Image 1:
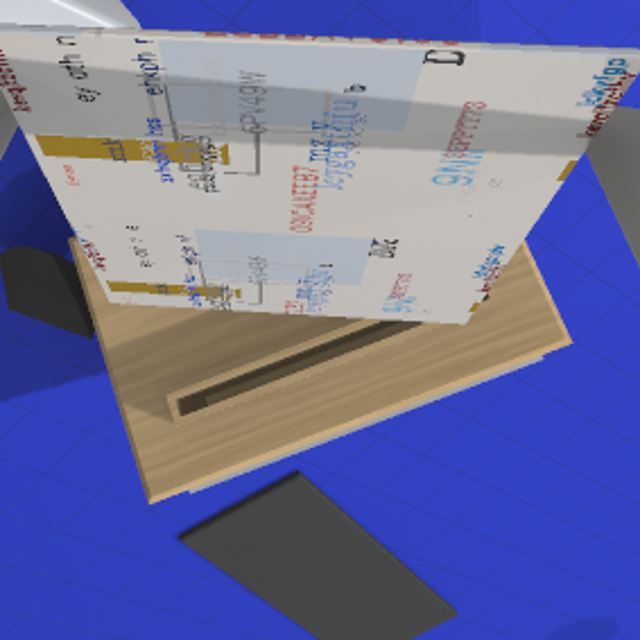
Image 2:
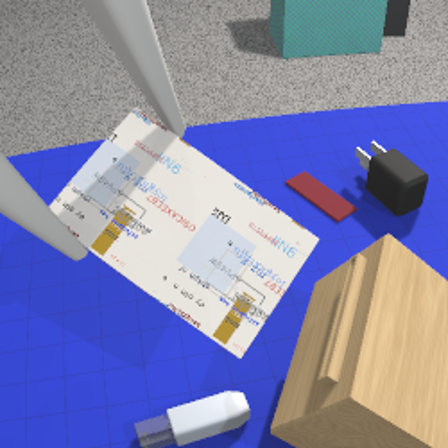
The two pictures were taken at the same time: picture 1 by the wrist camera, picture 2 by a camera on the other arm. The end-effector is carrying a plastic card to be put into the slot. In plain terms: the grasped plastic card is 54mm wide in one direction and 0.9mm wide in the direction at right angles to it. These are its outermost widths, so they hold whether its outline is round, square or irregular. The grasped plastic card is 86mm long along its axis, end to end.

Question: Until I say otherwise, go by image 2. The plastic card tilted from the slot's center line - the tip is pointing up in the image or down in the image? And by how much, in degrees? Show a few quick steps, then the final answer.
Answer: Tip at [281, 297]
50 mm back along its center line: [168, 215]
If it were straight, that would be at [165, 217]
The difference has a component of 2.8 px up in the image
At about 2.89 px/mm, that's 2.8 / 2.89 = 1.0 mm
Its tail end leans asin(1.0 / 50) = 1° that way, so its tip points down in the image
Answer: down, 1°
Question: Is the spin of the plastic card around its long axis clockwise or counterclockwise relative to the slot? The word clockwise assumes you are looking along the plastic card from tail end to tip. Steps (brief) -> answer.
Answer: Across its tip, its midline runs from [242, 355] to [317, 242]
Matched to the slot, that would run from [252, 348] to [306, 253]
So it's rolled about 23° clockwise
Answer: clockwise
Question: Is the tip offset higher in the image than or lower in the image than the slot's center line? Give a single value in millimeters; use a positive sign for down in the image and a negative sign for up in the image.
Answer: 7.6
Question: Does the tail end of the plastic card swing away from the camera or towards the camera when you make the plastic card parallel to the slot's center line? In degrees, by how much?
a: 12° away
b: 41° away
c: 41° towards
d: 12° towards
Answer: d
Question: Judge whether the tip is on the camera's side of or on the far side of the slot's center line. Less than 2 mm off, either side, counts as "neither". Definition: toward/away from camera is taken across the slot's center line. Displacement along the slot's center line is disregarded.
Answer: far side
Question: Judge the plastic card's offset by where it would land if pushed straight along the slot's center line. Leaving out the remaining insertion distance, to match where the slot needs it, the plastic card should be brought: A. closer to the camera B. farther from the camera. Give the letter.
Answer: A
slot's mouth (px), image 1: [331, 349]
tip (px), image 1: [285, 310]
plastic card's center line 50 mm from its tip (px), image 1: [292, 196]
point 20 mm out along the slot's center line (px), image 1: [327, 345]
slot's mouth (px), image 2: [339, 311]
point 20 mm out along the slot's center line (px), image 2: [297, 282]
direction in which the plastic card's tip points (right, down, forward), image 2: [0.81, 0.58, 0.10]
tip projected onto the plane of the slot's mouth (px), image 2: [325, 327]
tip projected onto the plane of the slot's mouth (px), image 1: [294, 318]
